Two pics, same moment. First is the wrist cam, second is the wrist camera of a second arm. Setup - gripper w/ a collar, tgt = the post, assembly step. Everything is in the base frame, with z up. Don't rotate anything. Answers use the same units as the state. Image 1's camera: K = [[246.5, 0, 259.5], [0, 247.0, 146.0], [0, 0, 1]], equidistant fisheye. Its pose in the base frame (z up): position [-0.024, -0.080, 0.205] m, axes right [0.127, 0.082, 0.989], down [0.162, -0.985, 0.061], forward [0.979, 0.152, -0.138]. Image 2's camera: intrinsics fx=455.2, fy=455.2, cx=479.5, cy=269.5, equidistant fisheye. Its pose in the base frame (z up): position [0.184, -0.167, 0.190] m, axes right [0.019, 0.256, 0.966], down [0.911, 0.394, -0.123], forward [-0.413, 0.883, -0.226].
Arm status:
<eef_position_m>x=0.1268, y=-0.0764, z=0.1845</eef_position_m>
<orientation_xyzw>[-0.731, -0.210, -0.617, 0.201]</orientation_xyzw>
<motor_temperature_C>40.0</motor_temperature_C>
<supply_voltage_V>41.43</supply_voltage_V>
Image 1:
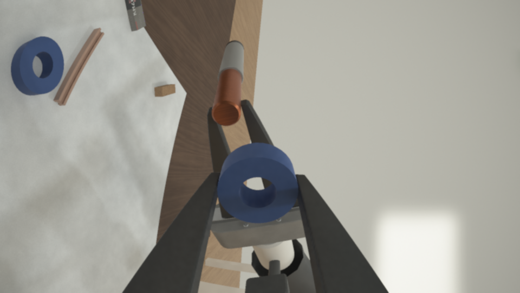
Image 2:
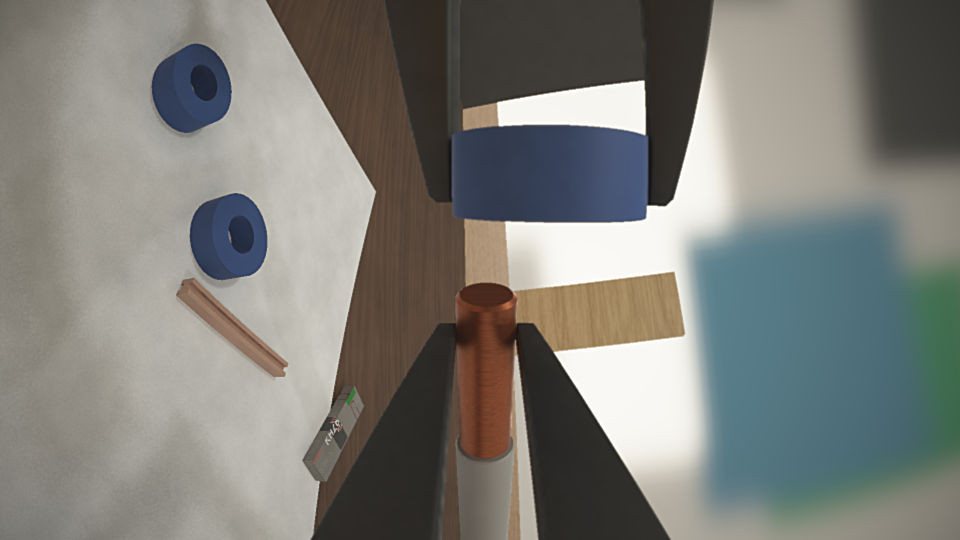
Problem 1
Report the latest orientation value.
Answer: [-0.731, -0.210, -0.617, 0.201]
